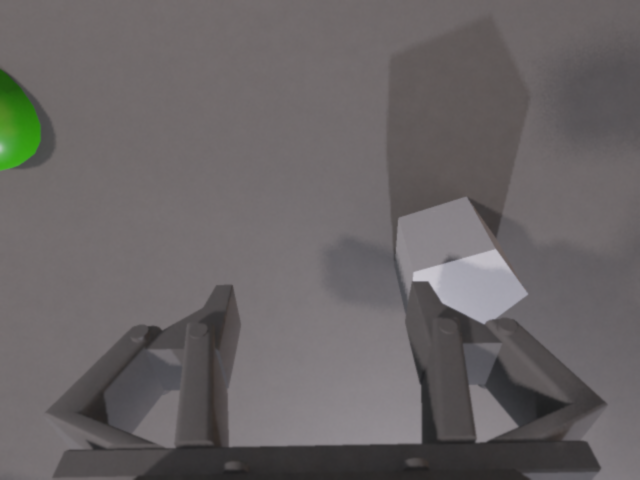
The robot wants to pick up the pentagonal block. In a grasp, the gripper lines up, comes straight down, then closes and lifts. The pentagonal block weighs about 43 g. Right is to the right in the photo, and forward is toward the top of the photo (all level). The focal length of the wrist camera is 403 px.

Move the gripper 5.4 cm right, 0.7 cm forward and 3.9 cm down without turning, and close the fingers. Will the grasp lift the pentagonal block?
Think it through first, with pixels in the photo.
Open fingertips: (395, 215) and (535, 212)
Their height above the table: 1.5 cm
Way in: clear.
The fingers overlap it by 1.9 cm from their tips.
They only catch its edge, so the first finger pushes it aside.
Answer: No

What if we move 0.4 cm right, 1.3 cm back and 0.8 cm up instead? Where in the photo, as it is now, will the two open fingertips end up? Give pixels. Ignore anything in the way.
(249, 353) and (418, 350)

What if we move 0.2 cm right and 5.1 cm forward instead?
(216, 154) and (445, 149)

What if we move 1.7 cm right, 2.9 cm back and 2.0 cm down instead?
(296, 318) and (430, 316)

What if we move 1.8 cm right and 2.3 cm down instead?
(296, 257) and (445, 254)

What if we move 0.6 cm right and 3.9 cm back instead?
(265, 377) and (408, 375)

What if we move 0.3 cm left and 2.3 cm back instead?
(237, 351) and (391, 348)
